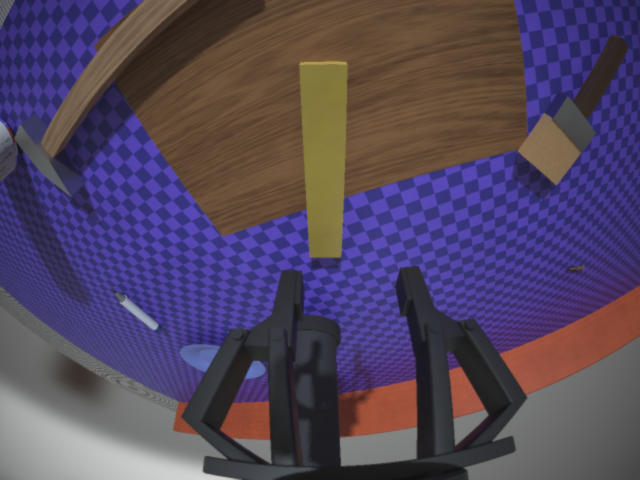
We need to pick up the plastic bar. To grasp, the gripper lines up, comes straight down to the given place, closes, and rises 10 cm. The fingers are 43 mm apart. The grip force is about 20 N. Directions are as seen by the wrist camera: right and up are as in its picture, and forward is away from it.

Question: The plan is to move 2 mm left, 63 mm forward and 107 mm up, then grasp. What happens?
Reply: A finger hits the plastic bar on the way in.
